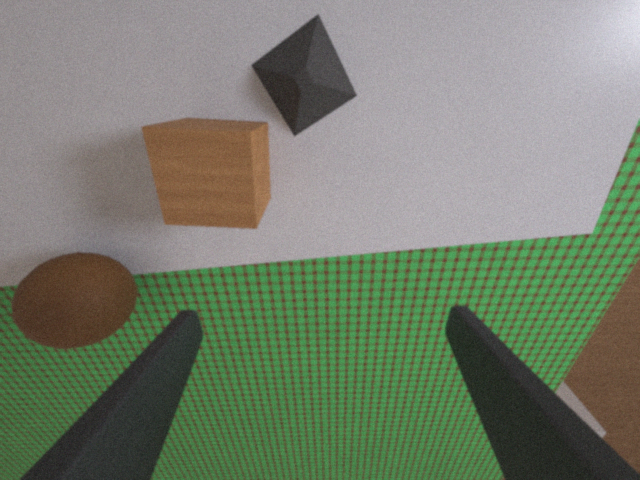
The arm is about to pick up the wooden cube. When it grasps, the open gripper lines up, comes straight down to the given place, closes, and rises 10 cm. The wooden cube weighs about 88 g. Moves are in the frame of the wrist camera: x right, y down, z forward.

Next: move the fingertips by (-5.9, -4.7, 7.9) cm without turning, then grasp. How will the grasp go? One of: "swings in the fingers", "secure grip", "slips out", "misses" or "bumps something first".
secure grip
